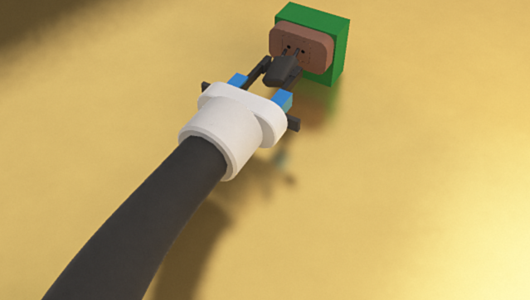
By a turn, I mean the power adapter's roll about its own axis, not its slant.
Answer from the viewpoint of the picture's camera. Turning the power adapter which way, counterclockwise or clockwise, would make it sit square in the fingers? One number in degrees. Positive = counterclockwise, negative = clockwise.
-26
